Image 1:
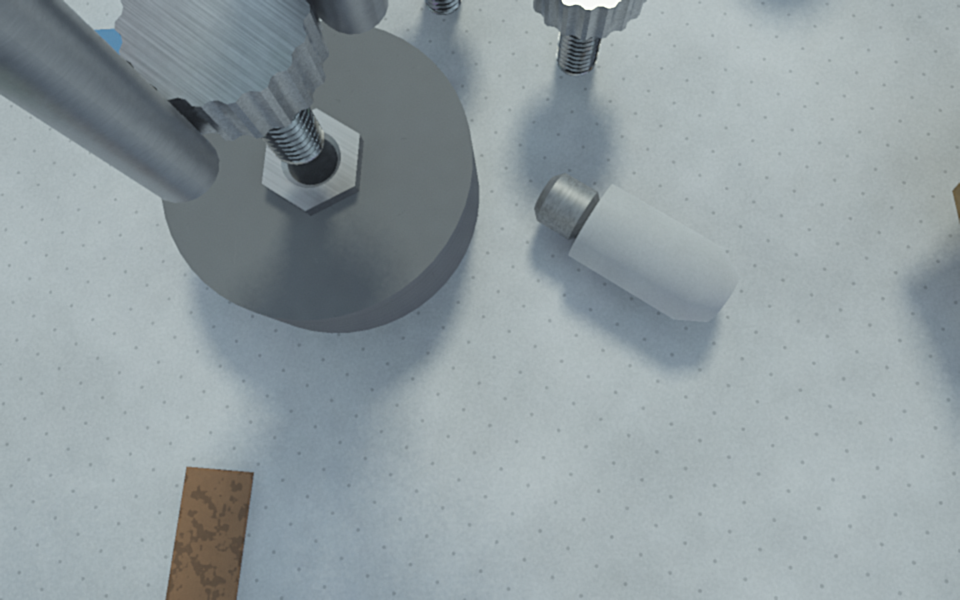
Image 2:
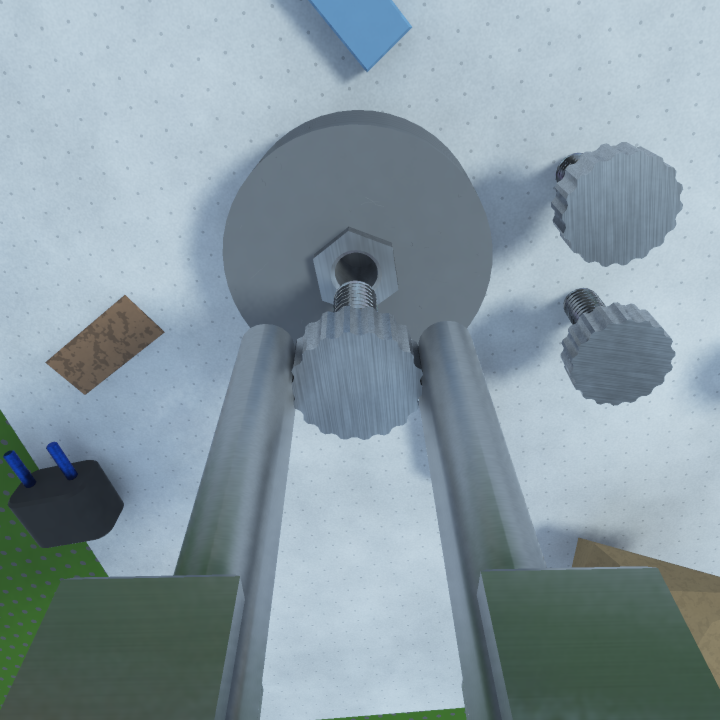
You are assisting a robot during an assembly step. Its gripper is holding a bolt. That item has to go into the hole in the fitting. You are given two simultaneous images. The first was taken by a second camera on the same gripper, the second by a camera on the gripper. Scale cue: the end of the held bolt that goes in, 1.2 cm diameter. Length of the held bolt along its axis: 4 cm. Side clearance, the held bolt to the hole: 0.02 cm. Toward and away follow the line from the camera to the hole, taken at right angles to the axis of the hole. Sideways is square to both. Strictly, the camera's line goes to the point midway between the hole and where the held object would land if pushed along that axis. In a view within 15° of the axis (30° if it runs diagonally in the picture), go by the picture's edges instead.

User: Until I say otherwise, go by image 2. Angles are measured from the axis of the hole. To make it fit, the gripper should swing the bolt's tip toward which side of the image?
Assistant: Right

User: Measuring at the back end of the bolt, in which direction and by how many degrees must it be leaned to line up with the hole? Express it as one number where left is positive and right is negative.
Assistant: +3°

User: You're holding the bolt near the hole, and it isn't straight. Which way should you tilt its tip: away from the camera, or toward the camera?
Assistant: away

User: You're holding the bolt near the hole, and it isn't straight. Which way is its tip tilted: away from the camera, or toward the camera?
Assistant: toward

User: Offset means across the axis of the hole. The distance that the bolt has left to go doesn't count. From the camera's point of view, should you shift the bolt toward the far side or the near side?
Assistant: The near side
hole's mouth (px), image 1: [310, 158]
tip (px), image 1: [298, 140]
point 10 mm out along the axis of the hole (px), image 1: [294, 139]
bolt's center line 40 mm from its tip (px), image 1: [213, 18]
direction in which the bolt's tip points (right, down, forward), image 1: [0.00, 0.18, 0.98]
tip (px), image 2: [355, 299]
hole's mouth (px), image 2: [356, 274]
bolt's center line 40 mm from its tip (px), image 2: [356, 388]
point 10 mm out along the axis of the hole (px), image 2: [354, 289]
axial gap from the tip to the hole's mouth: 1.20 cm
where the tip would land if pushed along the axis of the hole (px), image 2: [356, 281]
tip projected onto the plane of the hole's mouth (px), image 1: [317, 163]

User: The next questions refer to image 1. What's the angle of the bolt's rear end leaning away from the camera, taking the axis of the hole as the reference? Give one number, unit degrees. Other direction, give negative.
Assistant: -2

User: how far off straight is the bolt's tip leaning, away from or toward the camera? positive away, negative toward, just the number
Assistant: +2°
